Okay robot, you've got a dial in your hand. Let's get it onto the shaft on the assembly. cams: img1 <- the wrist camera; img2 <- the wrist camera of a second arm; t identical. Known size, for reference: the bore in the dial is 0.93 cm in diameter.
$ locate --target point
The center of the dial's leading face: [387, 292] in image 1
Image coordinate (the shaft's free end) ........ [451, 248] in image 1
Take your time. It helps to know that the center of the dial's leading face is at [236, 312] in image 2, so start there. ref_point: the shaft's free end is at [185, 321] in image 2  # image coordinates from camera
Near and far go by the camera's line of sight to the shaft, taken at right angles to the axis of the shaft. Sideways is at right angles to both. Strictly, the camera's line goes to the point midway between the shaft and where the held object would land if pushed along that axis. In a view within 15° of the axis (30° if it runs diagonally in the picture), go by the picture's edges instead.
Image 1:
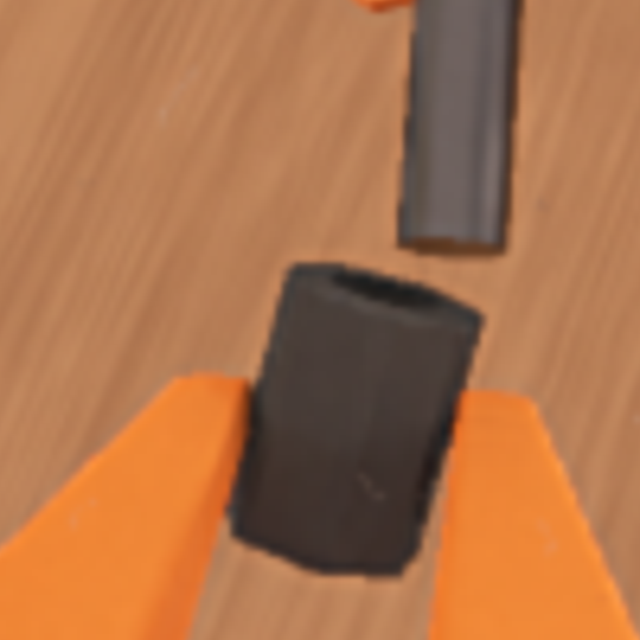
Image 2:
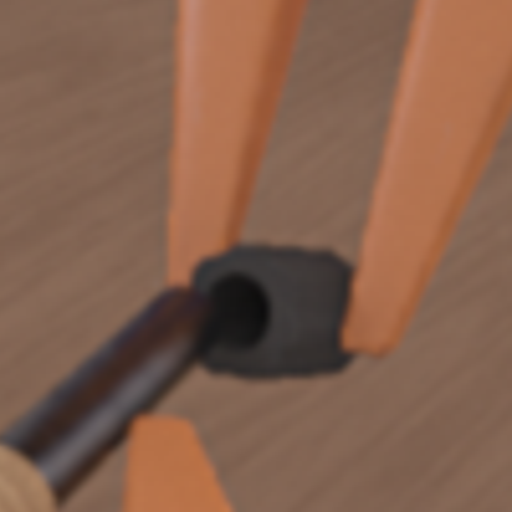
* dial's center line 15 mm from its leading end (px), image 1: [338, 472]
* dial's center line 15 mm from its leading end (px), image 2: [299, 312]
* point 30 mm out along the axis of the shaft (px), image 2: [274, 235]
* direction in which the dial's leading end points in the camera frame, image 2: [-0.53, -0.04, -0.85]
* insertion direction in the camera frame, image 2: [-0.38, 0.34, -0.86]
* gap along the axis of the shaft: 3.8 mm
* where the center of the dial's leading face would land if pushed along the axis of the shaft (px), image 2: [224, 325]
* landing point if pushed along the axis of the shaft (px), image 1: [391, 243]
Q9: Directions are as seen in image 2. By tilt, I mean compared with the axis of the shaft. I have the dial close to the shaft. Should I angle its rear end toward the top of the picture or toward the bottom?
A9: Top
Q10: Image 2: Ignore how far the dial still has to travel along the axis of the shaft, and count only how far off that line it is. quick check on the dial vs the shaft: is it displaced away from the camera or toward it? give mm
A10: toward the camera, 3.3 mm
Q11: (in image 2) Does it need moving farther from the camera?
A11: Yes.
